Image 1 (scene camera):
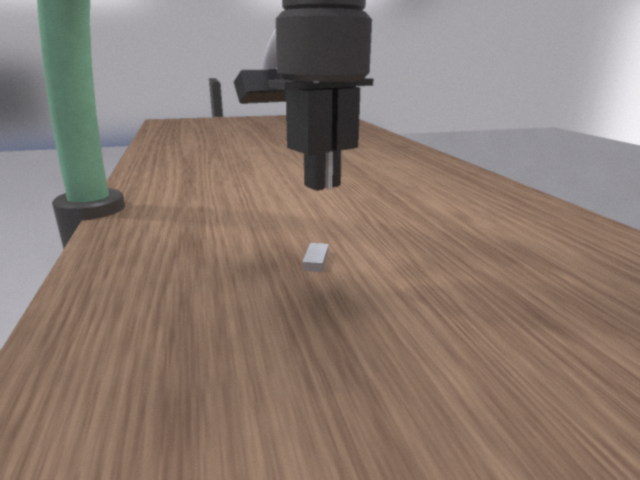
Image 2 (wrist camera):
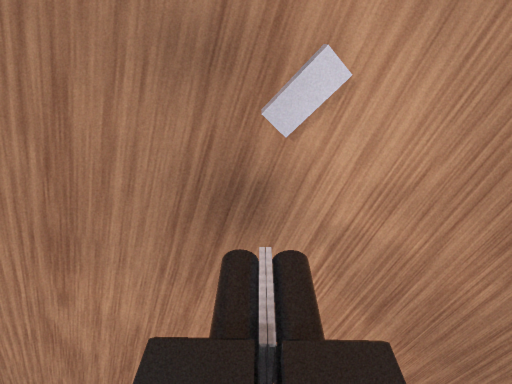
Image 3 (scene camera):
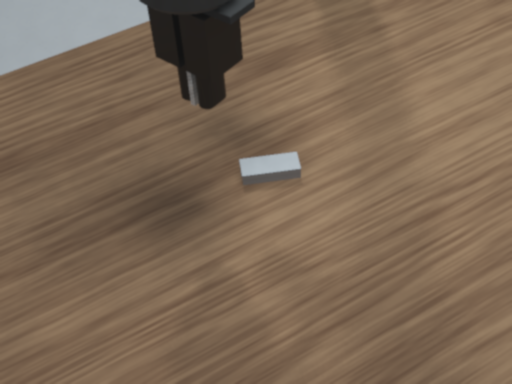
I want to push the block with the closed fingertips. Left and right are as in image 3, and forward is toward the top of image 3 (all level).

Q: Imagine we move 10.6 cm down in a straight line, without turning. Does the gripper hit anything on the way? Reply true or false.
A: true
